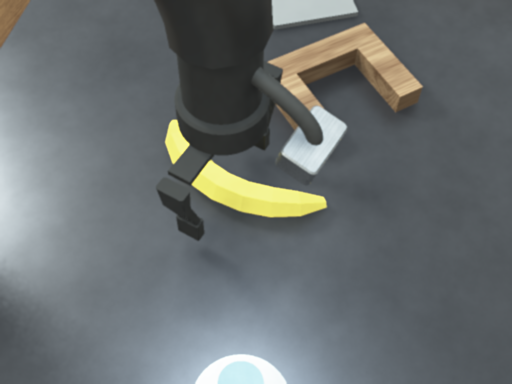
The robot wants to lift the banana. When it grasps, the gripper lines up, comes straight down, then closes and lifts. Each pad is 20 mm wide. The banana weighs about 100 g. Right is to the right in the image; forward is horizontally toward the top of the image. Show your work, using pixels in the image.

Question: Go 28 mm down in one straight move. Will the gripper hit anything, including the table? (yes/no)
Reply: Path of the gripper's tip: (225, 185) to (226, 201)
Height above the table: 19 mm to -9 mm
After 19 mm, a finger hits the table at (204, 242).
Answer: yes
